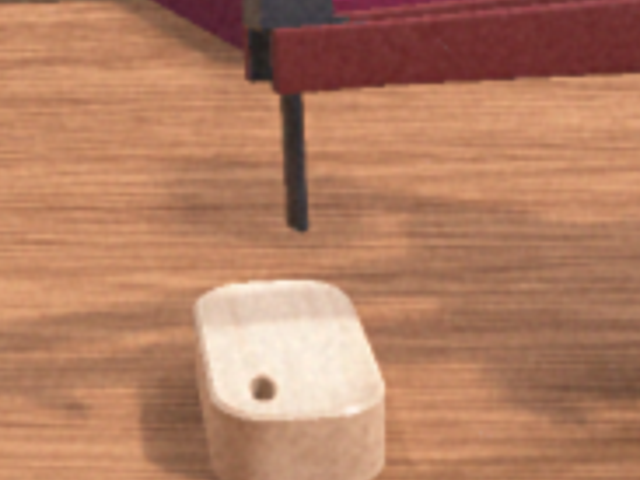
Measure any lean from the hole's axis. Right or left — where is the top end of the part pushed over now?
It is pushed over to the left.
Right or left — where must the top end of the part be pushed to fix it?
It must be pushed to the right.
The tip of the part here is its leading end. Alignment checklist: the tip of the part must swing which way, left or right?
left
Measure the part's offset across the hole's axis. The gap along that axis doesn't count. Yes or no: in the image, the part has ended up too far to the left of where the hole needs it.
No
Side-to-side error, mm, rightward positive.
7.4 mm
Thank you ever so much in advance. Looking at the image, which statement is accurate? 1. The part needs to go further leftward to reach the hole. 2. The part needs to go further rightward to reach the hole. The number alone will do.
1
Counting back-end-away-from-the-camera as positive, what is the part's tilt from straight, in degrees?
10 degrees
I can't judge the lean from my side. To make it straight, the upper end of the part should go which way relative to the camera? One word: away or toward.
toward
